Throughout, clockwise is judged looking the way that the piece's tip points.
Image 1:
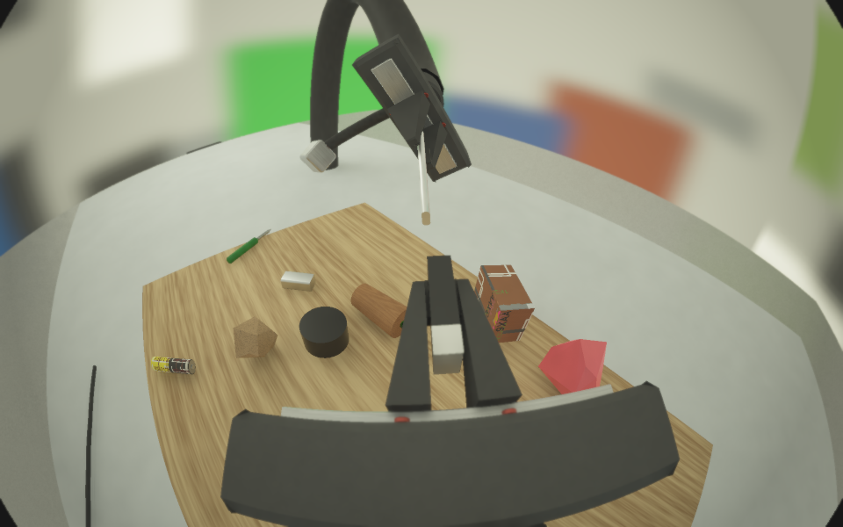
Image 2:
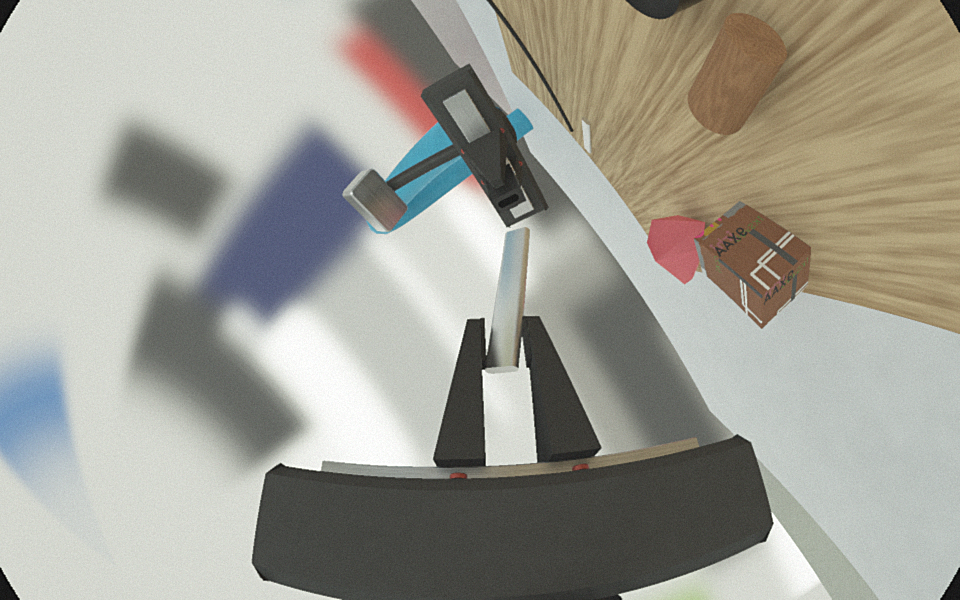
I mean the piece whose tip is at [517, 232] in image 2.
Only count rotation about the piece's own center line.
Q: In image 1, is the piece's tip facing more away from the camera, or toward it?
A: Toward
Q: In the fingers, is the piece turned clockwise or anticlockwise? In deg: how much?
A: 26° anticlockwise
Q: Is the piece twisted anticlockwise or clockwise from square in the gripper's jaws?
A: Anticlockwise
